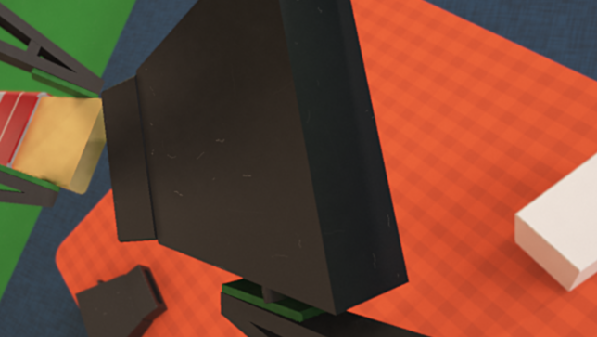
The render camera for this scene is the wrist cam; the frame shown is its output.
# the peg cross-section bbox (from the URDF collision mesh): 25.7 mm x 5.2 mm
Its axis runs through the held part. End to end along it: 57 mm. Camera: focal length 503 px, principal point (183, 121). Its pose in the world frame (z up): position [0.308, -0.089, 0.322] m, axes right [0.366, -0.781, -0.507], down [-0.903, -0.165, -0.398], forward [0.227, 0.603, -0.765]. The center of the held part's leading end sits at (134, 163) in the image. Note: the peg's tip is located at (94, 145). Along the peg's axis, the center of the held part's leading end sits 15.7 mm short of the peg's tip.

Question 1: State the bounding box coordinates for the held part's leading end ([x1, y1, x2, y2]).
[99, 90, 168, 243]
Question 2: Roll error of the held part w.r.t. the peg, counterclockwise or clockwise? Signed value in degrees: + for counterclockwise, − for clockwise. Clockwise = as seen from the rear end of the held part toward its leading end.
23
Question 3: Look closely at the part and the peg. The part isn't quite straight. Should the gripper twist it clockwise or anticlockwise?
clockwise
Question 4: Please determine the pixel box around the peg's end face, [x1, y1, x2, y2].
[69, 99, 118, 193]
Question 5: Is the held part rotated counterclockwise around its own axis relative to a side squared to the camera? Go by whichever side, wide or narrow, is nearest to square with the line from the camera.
no
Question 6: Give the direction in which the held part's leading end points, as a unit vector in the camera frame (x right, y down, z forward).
[-0.65, 0.22, 0.73]
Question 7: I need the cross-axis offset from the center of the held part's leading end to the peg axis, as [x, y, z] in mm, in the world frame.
[1.6, 0.9, 3.3]
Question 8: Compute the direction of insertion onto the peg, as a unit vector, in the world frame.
[0.00, 0.97, -0.26]
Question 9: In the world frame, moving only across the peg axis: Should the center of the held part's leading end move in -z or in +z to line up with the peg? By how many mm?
3.3 mm +z
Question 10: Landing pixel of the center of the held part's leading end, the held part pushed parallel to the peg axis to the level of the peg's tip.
(102, 156)
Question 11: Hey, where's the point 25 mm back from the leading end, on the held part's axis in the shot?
(204, 144)
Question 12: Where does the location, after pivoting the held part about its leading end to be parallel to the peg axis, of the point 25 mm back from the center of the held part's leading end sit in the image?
(202, 178)
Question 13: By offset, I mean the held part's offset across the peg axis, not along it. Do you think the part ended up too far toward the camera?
No
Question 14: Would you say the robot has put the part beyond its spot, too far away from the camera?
Yes
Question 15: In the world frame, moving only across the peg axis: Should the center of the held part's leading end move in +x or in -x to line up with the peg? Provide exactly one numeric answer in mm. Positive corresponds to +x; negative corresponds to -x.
1.6
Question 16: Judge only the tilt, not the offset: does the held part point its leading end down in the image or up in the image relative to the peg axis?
down
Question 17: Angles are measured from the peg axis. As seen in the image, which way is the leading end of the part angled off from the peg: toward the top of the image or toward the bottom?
bottom
